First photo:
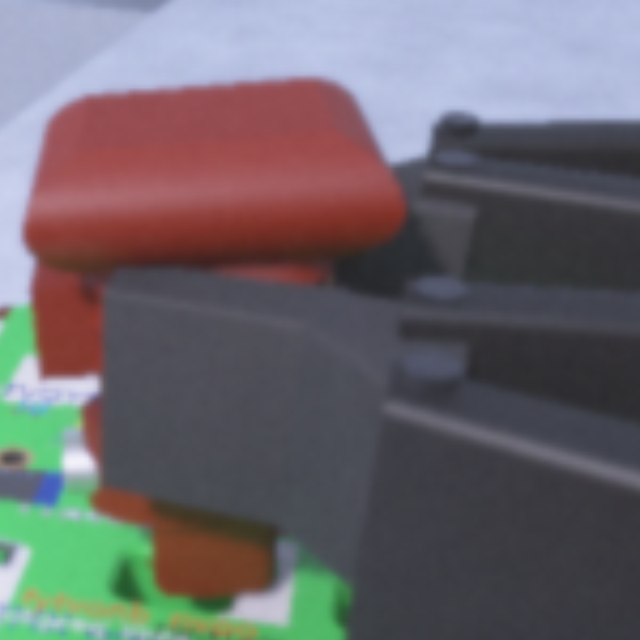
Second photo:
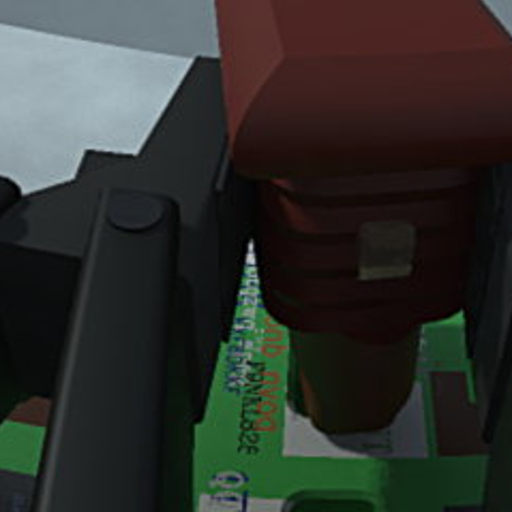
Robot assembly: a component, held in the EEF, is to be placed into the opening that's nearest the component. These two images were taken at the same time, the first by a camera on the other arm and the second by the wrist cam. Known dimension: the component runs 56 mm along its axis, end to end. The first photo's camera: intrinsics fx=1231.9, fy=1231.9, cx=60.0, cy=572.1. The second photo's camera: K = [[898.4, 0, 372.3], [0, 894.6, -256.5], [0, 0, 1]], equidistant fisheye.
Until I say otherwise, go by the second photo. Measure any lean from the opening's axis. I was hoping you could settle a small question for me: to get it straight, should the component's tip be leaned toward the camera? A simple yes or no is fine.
No

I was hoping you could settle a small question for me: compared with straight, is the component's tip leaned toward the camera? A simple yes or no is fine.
Yes

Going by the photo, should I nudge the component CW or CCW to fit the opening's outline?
Nudge it 10° CW.

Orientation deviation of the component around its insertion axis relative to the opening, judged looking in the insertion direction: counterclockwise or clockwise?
counterclockwise

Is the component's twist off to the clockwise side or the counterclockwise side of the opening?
counterclockwise

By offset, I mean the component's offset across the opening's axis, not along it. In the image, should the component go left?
Yes

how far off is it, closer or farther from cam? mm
closer, 4.3 mm

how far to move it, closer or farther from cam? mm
farther, 4.3 mm

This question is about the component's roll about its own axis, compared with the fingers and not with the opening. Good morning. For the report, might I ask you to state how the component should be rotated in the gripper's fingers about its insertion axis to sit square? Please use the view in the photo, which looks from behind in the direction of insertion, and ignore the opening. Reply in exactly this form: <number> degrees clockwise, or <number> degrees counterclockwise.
13 degrees clockwise

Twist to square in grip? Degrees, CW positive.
+13°

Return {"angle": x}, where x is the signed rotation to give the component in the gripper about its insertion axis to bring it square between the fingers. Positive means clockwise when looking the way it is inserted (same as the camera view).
{"angle": 13}
